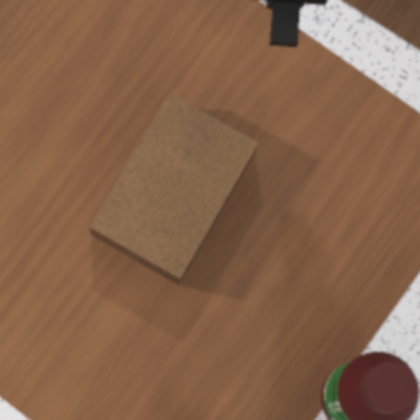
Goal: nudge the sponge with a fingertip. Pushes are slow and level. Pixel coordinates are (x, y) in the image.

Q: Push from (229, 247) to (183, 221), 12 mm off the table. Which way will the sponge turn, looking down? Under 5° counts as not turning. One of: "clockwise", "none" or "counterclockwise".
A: clockwise
